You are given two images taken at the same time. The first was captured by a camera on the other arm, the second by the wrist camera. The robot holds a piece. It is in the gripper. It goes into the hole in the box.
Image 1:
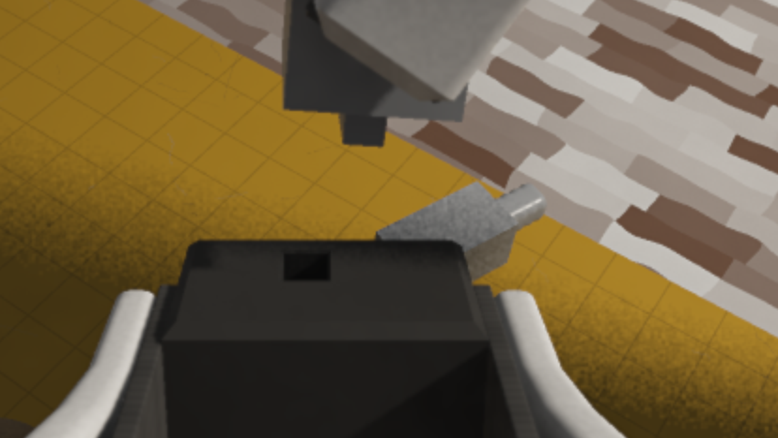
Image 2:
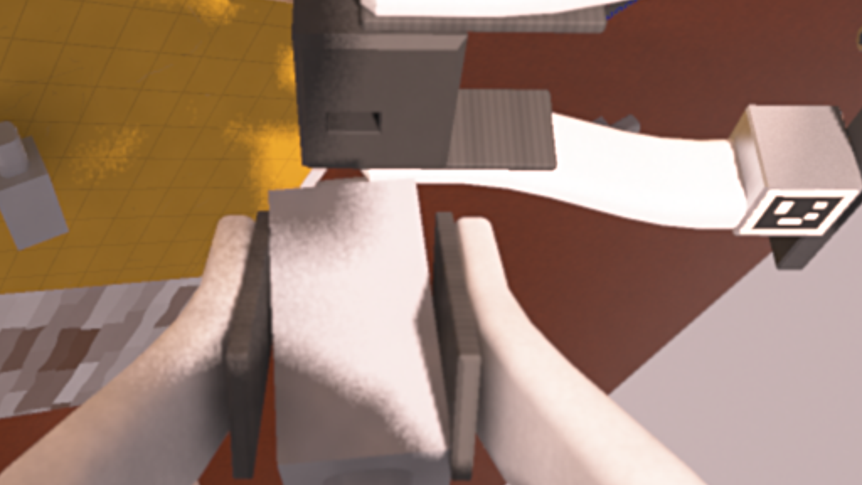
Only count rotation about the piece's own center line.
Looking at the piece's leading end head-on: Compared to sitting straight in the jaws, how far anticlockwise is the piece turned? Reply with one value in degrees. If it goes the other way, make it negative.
-3
